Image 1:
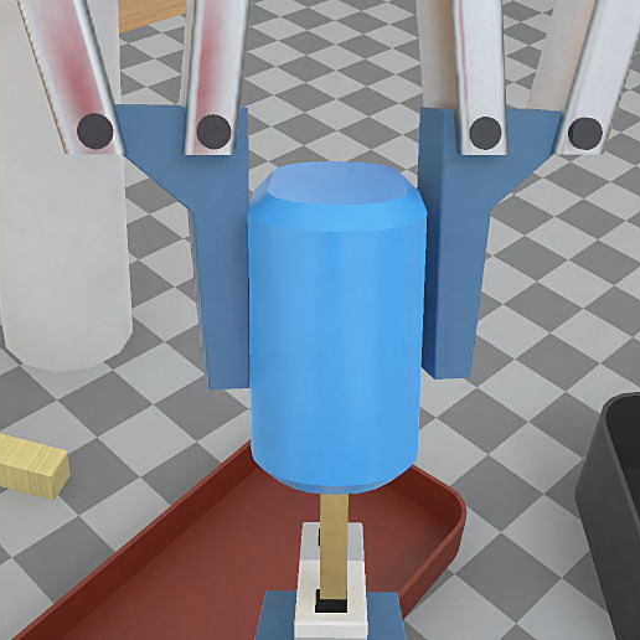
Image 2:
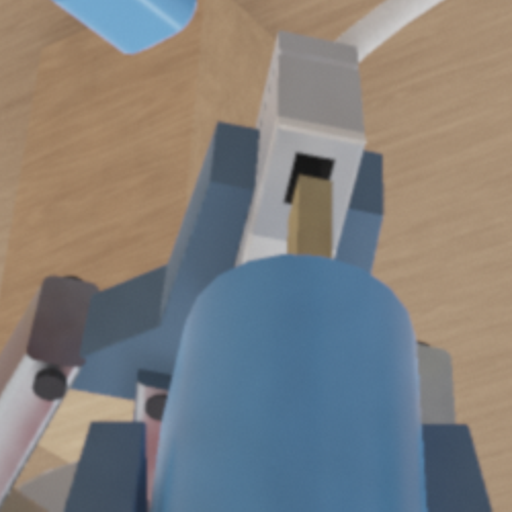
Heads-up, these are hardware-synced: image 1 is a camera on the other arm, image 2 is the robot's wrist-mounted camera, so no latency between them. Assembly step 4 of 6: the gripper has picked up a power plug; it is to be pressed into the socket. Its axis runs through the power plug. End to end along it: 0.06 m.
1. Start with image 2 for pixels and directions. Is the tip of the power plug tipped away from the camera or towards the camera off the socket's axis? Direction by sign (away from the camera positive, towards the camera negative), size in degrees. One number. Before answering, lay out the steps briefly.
Tip at [290, 272]
30 mm back along its center line: [283, 450]
If it were straight, that would be at [290, 429]
The difference has a component of 21.7 px away from the camera
At about 7.96 px/mm, that's 21.7 / 7.96 = 2.7 mm
Its rear end leans asin(2.7 / 30) = 5° that way, so its tip points towards the camera
Answer: -5

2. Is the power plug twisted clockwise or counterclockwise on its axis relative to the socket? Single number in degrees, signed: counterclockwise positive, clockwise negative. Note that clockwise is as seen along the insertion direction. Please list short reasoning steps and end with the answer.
Across its tip, its midline runs from [274, 269] to [307, 275]
Matched to the socket, that would run from [274, 268] to [307, 275]
So it's rolled about 0°
Answer: 0

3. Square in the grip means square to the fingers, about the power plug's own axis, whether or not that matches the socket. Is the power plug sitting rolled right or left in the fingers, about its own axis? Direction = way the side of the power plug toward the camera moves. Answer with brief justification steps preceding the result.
Across its tip, its midline runs from [274, 269] to [307, 275]
Square in the fingers, that would run from [274, 271] to [307, 272]
So it's rolled about 12° right
Answer: Right

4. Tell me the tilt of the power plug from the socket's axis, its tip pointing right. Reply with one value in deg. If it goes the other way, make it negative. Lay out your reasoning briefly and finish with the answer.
Tip at [290, 272]
30 mm back along its center line: [283, 450]
If it were straight, that would be at [290, 429]
The difference has a component of 7.1 px left
At about 9.67 px/mm, that's 7.1 / 9.67 = 0.7 mm
Its rear end leans asin(0.7 / 30) = 1° that way, so its tip points right
Answer: 1
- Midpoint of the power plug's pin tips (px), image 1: [333, 550]
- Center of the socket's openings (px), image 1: [331, 566]
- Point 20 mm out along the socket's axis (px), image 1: [333, 450]
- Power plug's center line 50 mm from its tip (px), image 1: [336, 251]
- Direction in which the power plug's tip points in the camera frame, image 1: [-0.01, 0.95, 0.31]
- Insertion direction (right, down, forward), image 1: [-0.02, 0.98, 0.22]
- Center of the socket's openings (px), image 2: [289, 259]
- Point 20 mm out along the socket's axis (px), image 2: [288, 356]
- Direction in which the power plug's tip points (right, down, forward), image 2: [0.02, -0.45, 0.89]
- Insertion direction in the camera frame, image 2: [0.00, -0.37, 0.93]
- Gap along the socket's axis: 2.8 mm
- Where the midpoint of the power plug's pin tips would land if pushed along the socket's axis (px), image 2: [290, 259]
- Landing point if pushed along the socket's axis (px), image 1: [333, 566]
